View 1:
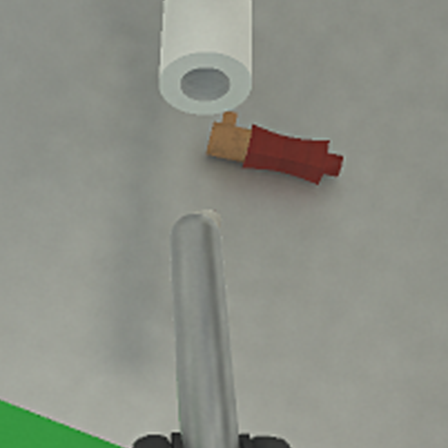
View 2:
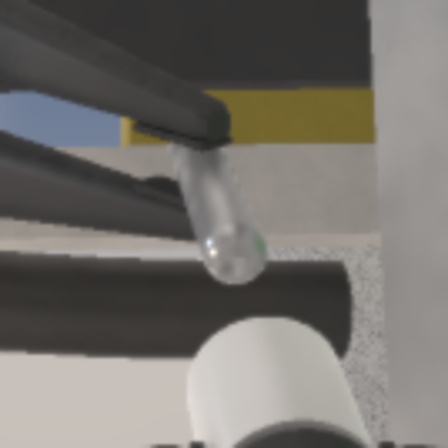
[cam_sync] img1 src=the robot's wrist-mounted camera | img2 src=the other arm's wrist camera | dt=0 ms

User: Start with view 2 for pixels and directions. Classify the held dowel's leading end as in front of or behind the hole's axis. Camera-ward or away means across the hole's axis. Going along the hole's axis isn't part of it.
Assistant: in front

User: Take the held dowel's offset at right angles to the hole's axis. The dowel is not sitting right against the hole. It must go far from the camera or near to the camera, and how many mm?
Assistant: Far from the camera, by 1 mm.

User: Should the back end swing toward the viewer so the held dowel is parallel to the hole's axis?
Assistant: yes

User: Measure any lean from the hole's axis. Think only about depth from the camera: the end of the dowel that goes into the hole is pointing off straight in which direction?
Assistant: Toward the camera

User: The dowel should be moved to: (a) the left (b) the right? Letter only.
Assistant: a

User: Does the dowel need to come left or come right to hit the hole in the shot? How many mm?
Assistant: Left, 1 mm
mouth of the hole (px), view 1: (205, 84)
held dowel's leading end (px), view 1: (193, 217)
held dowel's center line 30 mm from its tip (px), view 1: (207, 412)
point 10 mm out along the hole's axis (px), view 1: (203, 134)
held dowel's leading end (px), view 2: (239, 262)
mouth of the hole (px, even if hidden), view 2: (263, 385)
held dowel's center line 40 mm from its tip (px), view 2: (201, 164)
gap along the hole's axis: 25 mm
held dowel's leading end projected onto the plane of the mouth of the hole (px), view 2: (274, 375)
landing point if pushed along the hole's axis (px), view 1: (197, 88)
